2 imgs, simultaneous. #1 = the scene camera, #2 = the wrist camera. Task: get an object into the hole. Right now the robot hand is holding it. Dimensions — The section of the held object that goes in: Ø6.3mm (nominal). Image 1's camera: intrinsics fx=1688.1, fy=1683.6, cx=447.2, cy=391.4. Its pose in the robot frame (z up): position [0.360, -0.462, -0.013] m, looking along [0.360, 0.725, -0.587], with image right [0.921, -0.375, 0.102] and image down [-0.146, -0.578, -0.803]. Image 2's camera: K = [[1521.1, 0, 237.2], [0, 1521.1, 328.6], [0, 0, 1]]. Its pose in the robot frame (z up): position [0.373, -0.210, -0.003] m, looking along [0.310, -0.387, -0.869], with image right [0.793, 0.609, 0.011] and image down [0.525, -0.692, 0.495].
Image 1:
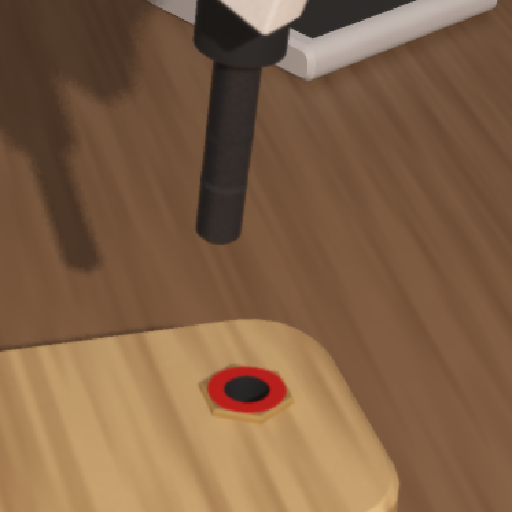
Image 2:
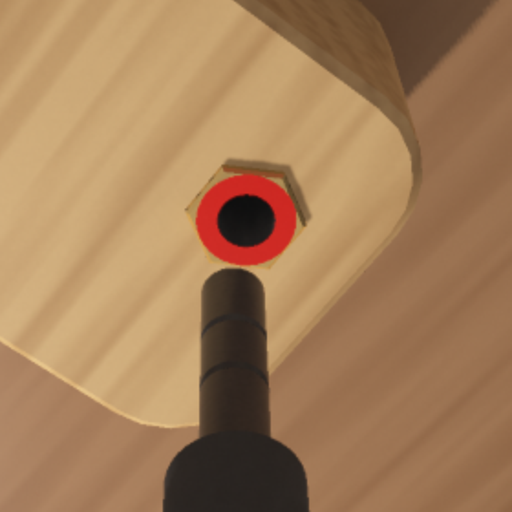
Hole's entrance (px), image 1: [246, 389]
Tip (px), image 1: [217, 235]
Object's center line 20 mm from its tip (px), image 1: [232, 111]
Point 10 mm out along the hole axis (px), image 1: [249, 334]
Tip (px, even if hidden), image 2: [232, 288]
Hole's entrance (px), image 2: [246, 220]
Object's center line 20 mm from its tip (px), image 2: [234, 412]
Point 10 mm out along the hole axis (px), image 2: [247, 260]
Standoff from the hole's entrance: 26 mm
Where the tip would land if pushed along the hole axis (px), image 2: [231, 183]
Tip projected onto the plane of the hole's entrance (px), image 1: [213, 383]
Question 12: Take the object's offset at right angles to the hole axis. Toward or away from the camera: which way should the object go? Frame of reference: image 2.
Away from the camera
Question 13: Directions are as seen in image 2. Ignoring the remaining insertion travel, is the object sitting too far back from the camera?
No.
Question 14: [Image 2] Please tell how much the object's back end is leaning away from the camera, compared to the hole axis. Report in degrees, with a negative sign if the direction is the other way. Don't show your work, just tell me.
5
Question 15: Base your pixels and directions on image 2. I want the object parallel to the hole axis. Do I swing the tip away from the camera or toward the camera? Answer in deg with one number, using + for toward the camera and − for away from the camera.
-5
